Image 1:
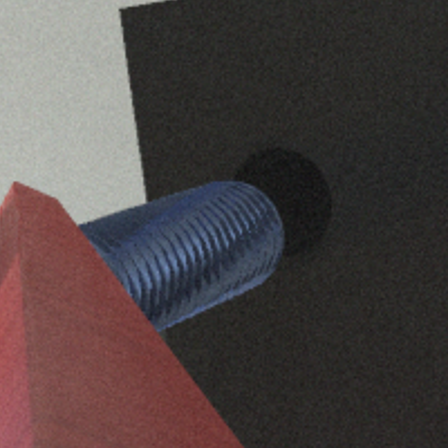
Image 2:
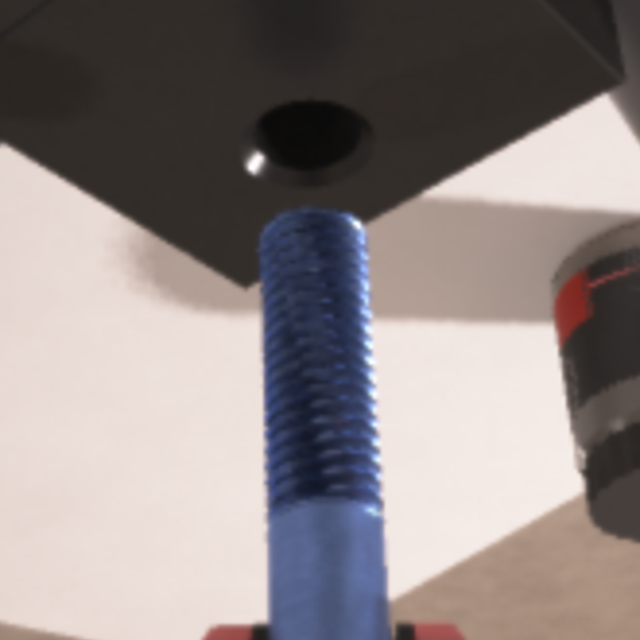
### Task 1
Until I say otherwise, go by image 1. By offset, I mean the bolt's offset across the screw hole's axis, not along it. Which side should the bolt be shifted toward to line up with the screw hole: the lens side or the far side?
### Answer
the far side
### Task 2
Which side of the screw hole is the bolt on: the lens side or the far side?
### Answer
the lens side
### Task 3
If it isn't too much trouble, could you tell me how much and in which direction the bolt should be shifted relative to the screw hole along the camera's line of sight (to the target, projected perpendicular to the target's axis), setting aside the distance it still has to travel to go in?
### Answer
1.7 mm away from the camera
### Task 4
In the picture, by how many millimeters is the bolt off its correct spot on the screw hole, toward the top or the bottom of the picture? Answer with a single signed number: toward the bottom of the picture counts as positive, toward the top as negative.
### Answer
+2.0 mm
